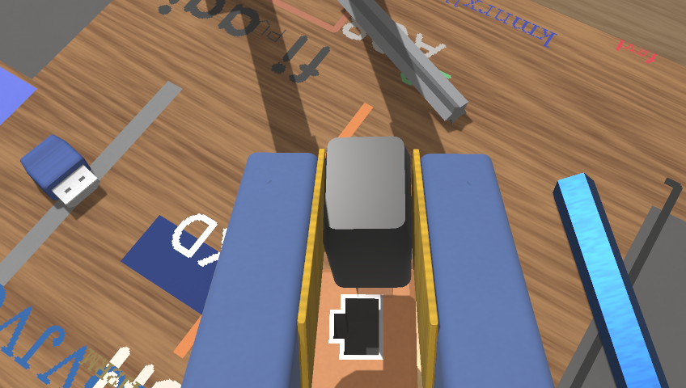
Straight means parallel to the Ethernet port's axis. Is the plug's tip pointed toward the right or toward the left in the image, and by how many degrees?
Toward the right, 2°

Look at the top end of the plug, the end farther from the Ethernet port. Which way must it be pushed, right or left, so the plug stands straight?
Right

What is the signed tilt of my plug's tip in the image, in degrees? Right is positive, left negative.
2°

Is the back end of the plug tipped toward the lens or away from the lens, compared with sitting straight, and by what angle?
Toward the lens, 5°

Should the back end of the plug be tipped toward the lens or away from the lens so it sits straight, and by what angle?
Away from the lens, 5°

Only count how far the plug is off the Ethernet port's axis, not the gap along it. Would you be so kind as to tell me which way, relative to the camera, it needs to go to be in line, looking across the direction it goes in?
Toward the camera

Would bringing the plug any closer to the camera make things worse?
No

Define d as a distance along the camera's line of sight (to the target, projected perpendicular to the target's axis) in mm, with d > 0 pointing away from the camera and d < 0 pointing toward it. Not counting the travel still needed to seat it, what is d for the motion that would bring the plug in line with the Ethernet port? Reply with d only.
-7

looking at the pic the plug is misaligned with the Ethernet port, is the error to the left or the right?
to the right

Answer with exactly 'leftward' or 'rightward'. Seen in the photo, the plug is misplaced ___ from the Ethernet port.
rightward

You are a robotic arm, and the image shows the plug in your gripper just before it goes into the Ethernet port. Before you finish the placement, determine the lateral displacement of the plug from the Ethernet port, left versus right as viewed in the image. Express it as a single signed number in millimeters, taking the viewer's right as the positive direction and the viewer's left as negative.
+3 mm
